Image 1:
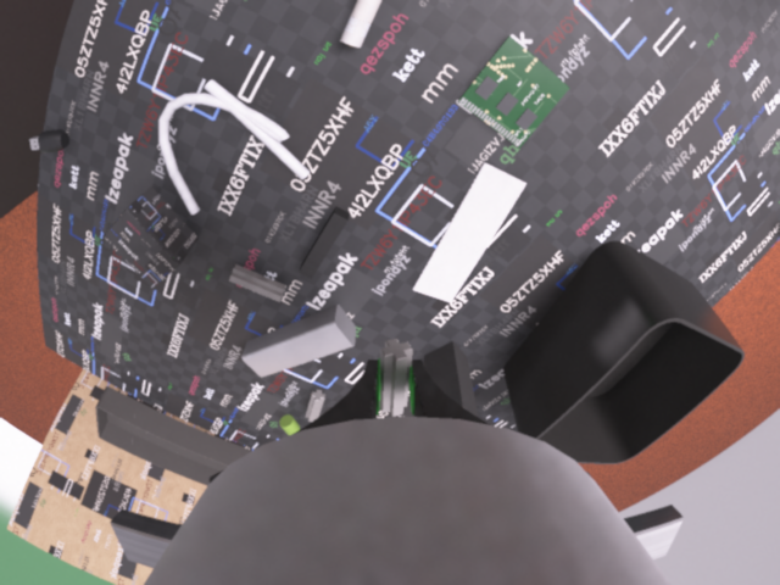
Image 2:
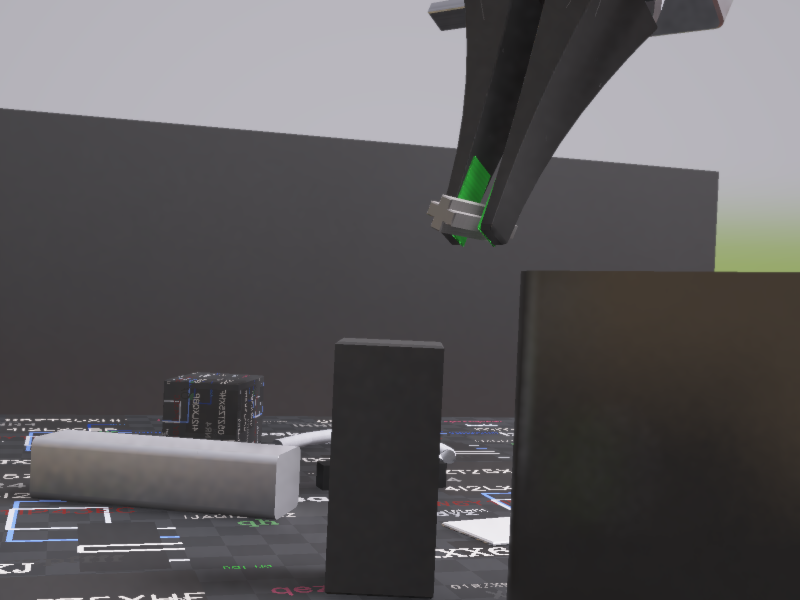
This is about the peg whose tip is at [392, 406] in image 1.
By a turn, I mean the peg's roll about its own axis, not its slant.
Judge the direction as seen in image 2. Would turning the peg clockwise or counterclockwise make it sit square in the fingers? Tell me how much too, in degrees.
Counterclockwise, 21°

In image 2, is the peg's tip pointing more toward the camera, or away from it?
Toward
